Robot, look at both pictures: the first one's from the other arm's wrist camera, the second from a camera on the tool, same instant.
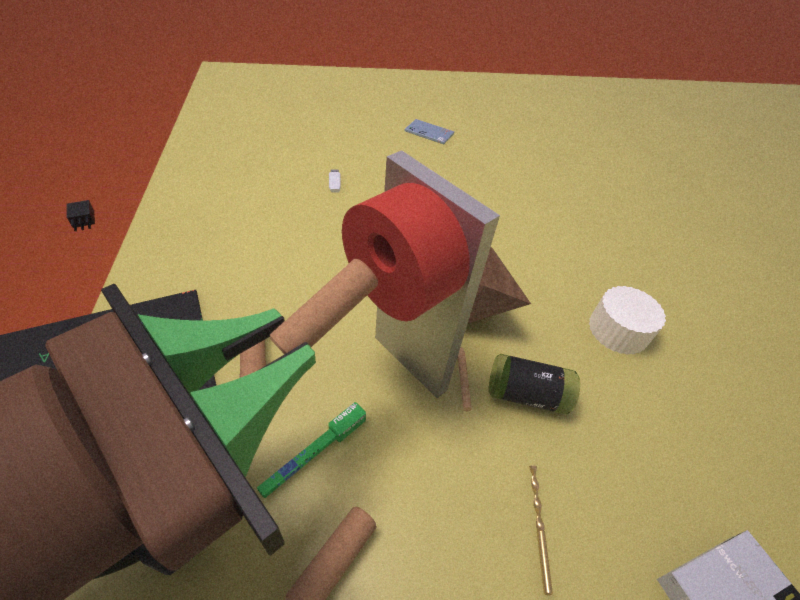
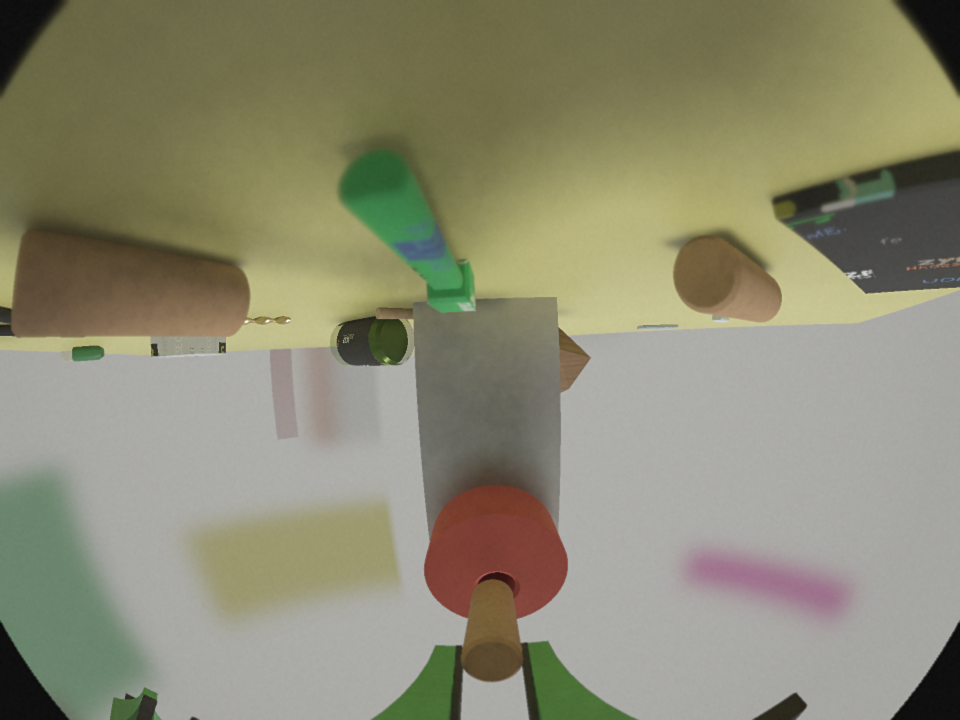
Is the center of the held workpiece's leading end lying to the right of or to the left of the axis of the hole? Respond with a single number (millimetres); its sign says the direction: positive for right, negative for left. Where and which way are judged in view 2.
-2
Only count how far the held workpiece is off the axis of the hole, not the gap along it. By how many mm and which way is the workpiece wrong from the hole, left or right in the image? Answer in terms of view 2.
2 mm left
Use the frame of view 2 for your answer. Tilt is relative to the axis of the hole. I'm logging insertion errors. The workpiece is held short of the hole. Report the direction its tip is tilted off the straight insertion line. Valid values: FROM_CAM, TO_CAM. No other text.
FROM_CAM
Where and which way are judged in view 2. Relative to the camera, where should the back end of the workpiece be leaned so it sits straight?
Away from the camera
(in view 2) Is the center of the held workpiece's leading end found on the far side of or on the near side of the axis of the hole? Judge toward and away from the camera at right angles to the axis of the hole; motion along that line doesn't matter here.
near side
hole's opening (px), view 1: [381, 253]
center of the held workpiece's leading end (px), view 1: [367, 270]
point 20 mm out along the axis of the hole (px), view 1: [346, 271]
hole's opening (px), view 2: [496, 588]
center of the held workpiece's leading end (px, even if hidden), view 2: [492, 596]
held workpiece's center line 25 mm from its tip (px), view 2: [492, 622]
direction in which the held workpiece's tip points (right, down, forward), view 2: [0.04, 0.31, 0.95]
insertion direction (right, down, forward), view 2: [0.00, -0.03, 1.00]
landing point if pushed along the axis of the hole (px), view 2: [491, 582]
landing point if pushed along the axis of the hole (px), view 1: [383, 261]
